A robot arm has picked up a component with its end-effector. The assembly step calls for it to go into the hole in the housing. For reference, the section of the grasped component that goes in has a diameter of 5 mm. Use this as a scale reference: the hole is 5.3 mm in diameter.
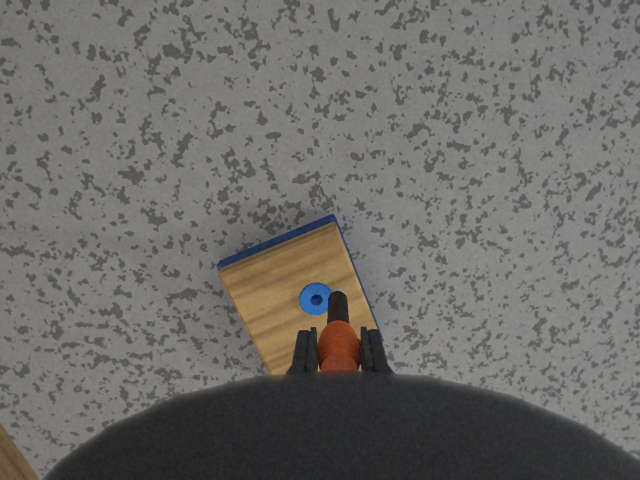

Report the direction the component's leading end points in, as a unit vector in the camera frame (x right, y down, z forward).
[0.04, -0.27, 0.96]
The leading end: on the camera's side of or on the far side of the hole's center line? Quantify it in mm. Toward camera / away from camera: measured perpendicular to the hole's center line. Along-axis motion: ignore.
1.1 mm to the camera's side
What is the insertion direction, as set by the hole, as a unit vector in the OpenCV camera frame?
[-0.11, -0.26, 0.96]
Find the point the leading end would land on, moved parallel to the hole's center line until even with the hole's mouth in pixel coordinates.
[336, 291]
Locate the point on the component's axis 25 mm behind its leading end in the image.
[338, 321]
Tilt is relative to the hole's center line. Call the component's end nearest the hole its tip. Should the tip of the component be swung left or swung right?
It should be swung left.
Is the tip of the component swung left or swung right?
It's swung right.
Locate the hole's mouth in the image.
[316, 300]
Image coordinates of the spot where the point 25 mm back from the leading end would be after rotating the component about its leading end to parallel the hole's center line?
[348, 320]
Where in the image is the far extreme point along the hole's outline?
[318, 305]
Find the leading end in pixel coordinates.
[337, 292]
